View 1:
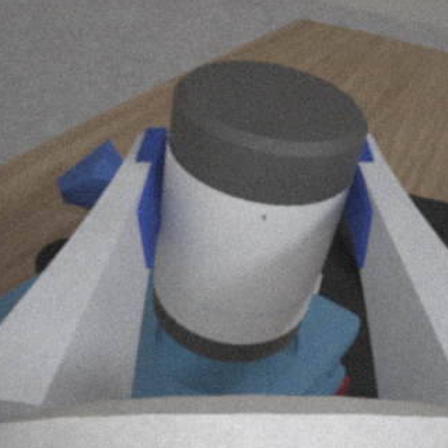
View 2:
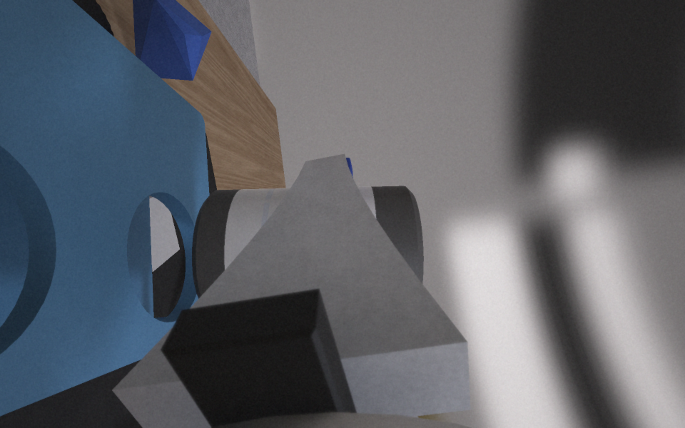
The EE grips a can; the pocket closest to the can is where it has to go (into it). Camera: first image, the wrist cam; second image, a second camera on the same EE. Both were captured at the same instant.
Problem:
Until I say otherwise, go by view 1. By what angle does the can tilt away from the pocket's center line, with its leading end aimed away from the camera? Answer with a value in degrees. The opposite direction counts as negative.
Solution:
-1
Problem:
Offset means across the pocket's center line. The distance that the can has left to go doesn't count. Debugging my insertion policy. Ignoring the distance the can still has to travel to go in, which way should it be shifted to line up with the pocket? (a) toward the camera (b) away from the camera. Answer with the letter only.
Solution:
b
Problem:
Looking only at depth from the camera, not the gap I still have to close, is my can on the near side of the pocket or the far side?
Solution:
It's on the near side.
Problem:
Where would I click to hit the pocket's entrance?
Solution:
(226, 337)
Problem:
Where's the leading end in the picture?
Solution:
(227, 306)
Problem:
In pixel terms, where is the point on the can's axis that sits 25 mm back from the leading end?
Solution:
(241, 243)
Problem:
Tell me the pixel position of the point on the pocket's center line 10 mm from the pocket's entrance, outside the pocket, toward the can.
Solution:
(227, 317)
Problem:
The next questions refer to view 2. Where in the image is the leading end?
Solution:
(215, 252)
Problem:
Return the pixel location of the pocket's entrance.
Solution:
(170, 255)
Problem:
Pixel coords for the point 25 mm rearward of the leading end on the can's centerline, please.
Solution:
(287, 251)
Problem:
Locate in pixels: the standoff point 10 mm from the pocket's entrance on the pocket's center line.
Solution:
(197, 252)
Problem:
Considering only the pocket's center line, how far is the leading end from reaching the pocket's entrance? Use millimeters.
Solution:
17.2 mm
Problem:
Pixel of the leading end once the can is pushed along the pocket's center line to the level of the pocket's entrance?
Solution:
(167, 258)
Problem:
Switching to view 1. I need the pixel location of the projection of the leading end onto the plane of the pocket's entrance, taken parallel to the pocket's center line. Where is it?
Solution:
(226, 342)
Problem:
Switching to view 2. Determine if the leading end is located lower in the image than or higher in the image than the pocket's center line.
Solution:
lower
